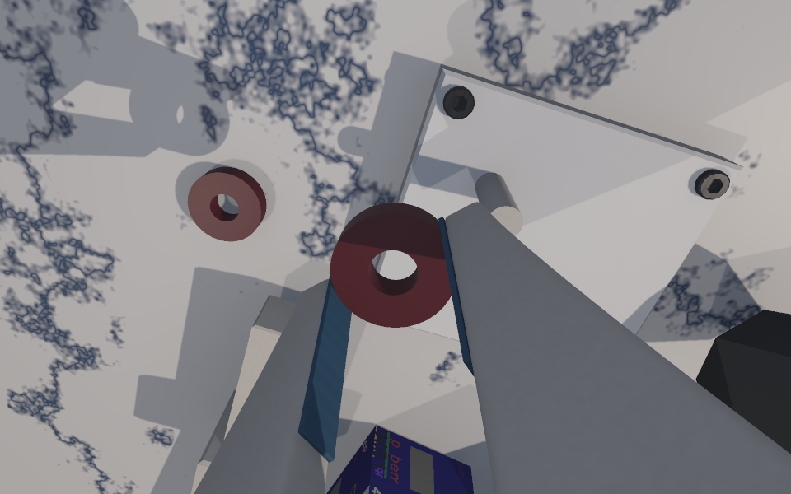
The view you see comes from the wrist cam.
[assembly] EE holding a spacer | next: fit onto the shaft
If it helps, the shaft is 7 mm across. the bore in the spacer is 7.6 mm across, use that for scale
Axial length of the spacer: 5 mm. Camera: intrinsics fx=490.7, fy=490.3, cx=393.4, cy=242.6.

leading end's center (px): [395, 258]
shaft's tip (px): [504, 223]
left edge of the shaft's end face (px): [486, 226]
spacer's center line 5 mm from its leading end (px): [393, 272]
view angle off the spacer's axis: 24.5 degrees
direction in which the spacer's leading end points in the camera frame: [0.06, -0.38, 0.92]
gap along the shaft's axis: 17.9 mm
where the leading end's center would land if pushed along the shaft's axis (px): [399, 216]

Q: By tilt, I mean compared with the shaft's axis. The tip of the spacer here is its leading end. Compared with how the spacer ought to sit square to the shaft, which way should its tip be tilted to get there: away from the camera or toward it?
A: Toward it

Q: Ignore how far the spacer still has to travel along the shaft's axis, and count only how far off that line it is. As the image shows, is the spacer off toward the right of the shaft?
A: No

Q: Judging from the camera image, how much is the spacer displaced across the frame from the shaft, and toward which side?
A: 19.8 mm toward the left

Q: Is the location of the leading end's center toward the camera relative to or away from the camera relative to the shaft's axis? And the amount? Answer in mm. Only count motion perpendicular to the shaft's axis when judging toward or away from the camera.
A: toward, 4.8 mm

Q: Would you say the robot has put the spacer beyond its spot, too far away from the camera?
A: No
